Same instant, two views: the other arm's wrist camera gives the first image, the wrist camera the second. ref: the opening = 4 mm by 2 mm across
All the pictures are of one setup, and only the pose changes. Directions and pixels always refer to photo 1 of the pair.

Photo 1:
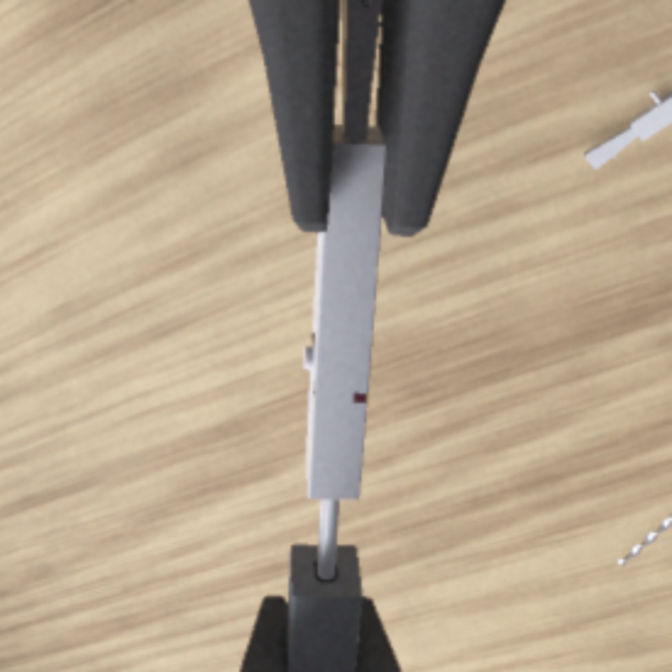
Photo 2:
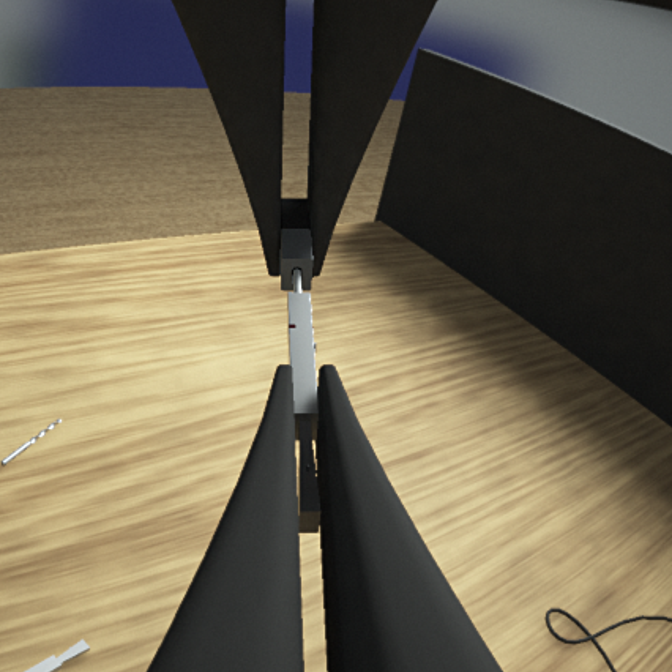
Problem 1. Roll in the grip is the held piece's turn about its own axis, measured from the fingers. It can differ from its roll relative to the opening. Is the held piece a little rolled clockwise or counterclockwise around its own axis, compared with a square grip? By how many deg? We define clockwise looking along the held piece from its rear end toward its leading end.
0 degrees

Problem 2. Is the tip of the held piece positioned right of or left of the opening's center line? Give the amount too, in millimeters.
0.0 mm

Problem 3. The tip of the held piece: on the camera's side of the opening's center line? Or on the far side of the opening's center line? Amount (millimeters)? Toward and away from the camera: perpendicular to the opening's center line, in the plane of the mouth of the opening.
0.0 mm

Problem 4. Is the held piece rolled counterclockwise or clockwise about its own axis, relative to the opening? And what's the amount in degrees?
0 degrees

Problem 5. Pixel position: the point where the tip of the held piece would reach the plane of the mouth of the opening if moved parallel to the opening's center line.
(325,570)

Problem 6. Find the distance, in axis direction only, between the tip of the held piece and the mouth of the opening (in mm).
0.2 mm

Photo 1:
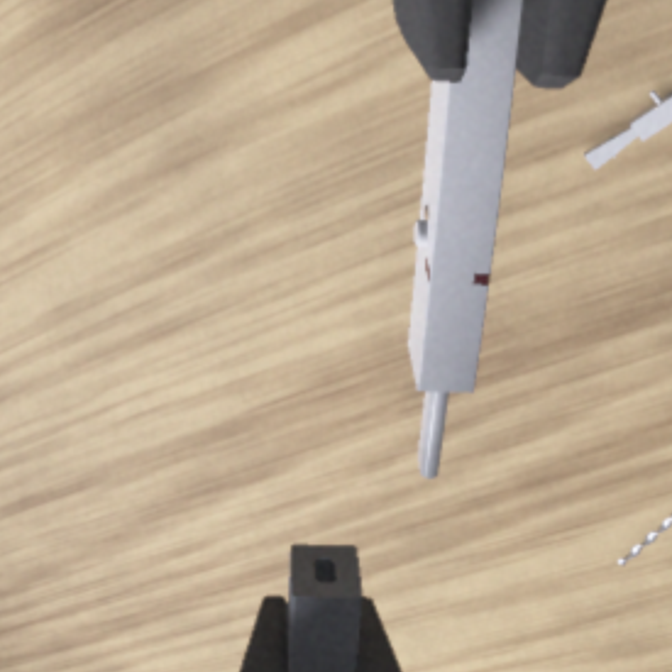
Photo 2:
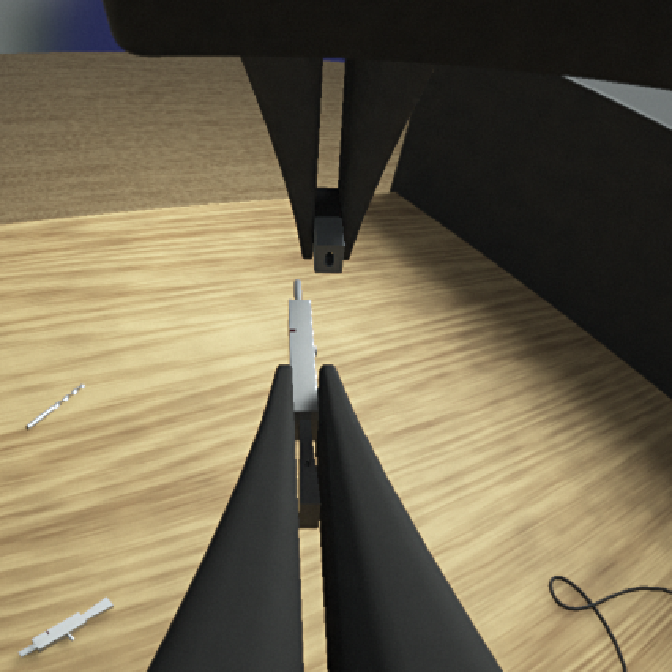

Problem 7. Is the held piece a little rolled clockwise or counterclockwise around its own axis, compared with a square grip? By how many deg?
0 degrees

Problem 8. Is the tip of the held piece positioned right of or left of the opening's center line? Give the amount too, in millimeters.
right, 8.1 mm

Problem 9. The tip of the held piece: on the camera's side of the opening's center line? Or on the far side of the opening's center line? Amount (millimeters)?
camera's side, 3.1 mm

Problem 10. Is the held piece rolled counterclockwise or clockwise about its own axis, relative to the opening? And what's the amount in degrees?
0 degrees

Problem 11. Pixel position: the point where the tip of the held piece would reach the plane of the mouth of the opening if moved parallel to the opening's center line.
(411,597)

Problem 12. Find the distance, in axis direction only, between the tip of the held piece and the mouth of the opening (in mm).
13.8 mm
